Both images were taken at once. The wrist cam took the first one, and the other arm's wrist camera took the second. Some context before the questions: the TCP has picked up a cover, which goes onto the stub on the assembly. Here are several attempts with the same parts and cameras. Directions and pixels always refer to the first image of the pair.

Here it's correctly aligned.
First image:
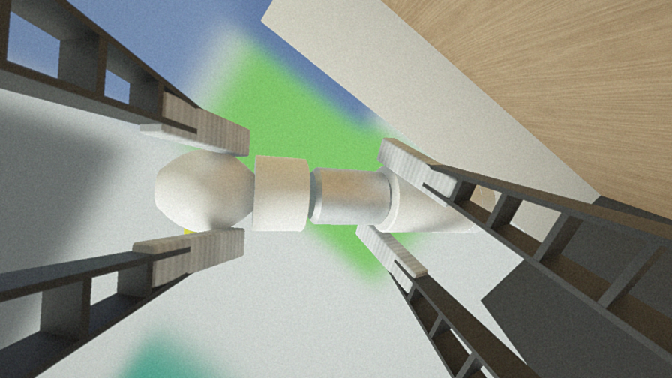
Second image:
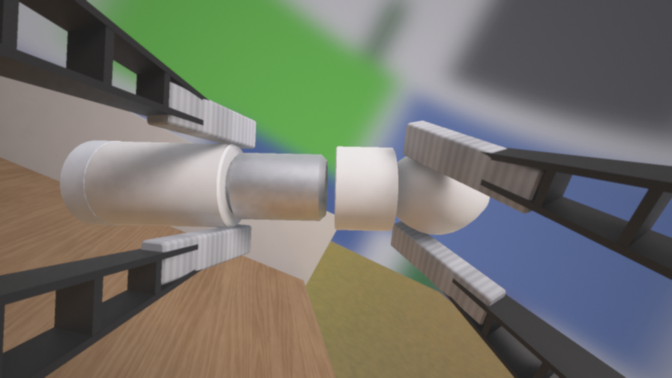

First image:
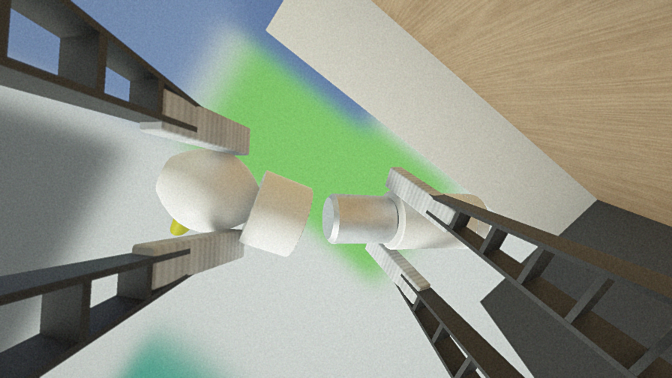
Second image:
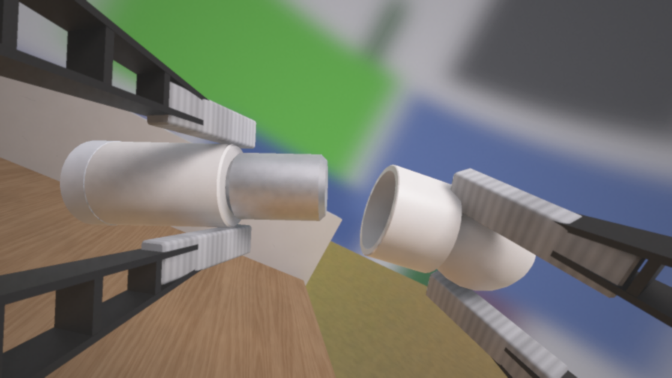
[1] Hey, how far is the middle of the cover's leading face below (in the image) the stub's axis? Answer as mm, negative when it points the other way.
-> 1.7
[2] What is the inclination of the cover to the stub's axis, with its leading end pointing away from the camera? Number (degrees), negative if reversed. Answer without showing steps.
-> 2
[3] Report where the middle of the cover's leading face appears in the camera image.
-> (298, 221)
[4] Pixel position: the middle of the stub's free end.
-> (327, 218)
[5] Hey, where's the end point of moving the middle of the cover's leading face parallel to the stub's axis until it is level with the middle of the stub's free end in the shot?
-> (336, 222)

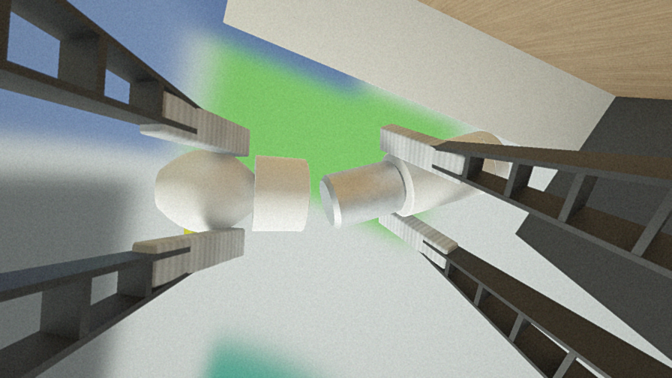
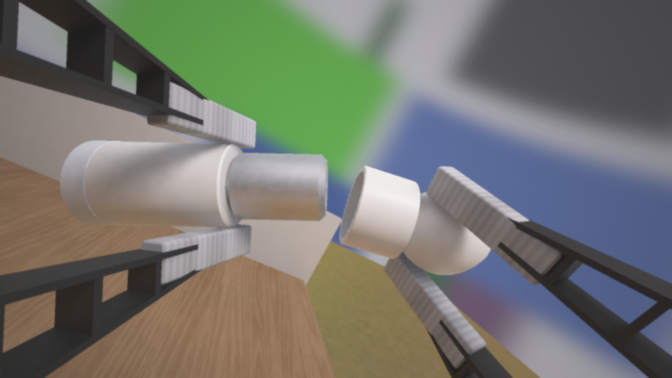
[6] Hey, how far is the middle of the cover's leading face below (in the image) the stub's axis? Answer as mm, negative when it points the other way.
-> -5.8
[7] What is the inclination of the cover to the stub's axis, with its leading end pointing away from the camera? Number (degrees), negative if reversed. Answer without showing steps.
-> 4
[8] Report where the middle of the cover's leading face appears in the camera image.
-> (302, 194)
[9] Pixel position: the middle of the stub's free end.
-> (326, 203)
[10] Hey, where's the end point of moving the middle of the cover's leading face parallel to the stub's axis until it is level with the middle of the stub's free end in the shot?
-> (323, 189)

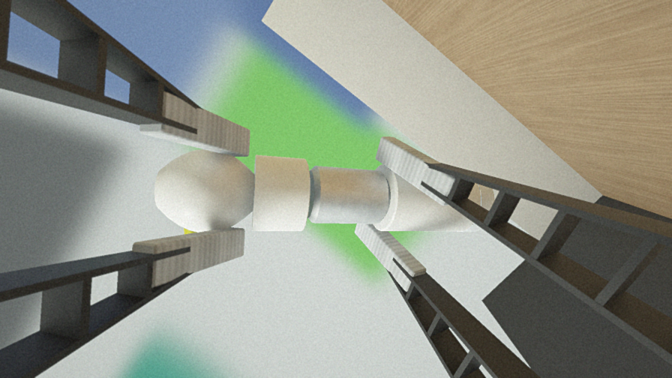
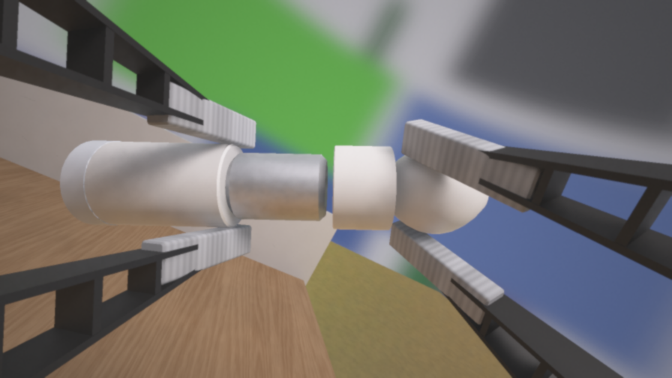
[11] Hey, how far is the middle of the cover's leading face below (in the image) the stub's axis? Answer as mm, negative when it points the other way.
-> 0.4
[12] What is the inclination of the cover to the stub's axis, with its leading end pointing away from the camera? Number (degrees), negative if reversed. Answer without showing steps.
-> 0
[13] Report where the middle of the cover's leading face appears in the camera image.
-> (302, 194)
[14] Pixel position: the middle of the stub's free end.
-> (308, 194)
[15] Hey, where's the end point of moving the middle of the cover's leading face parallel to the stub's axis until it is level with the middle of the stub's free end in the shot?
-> (309, 195)
